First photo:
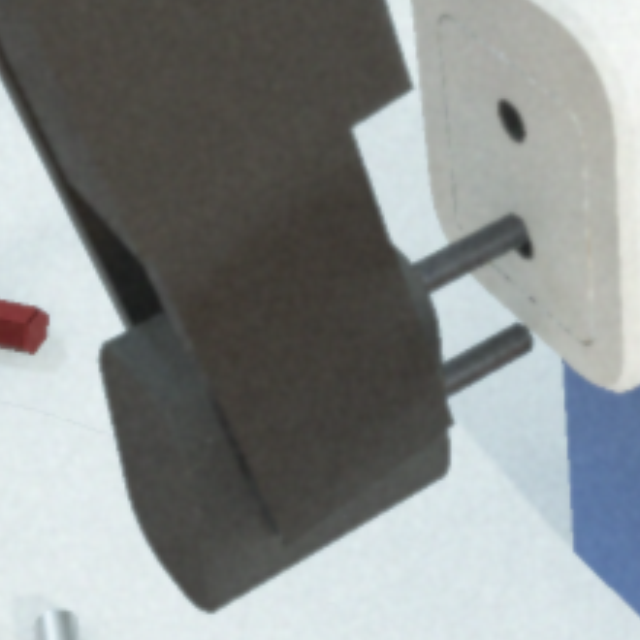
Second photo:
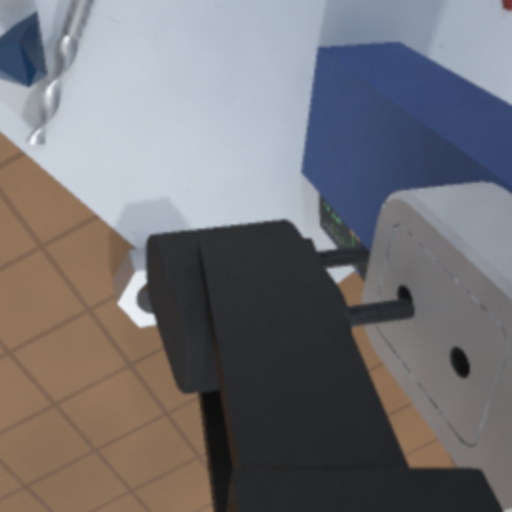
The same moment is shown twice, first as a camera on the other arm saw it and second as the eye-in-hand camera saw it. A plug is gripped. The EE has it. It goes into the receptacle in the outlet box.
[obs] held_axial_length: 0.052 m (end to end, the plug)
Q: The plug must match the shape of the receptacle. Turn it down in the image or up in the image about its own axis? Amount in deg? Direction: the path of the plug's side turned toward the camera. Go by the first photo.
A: up, 1°
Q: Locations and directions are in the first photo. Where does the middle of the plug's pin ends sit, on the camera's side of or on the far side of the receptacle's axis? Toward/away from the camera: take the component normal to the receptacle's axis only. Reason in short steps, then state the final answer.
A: The first photo: tip at (523, 282), receptacle at (515, 181)
The second photo: tip at (387, 279), receptacle at (430, 328)
Let g be the gap along the axis, d the offset away from the first photo's camera, and s the offset downward in the first photo
s ≈ 11.6 mm
In the first photo it looks 4.9 mm out along the axis: 0.91 g + 0.42 d - 0.01 s = 4.9
In the second photo it looks -11.7 mm across the axis (down is positive): -1.0 d - 0.01 s = -11.7
Solving: g = 0.2 mm, d = 11.6 mm
Answer: far side
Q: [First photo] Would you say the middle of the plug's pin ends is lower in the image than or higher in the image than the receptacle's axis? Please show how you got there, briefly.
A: Tip at (523, 282), receptacle at (515, 181)
Gap along the axis ≈ 0.1 mm
Pushed straight in, it lands at (524, 281)
Its miss has a component of 92.4 px down in the image
Scale that way ≈ 7.97 px/mm
Offset = 92.4 / 7.97 = 11.6 mm
Answer: lower
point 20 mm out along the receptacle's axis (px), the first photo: (378, 252)
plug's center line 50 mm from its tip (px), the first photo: (171, 473)
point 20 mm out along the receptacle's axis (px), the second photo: (339, 341)
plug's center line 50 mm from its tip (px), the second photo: (173, 307)
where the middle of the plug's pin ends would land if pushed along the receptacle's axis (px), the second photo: (387, 279)
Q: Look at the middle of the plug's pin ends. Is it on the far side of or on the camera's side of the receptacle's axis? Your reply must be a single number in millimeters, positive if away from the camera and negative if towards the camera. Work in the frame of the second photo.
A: 12.0
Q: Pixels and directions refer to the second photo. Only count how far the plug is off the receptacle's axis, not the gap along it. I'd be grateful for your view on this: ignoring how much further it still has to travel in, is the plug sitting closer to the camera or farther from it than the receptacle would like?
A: farther
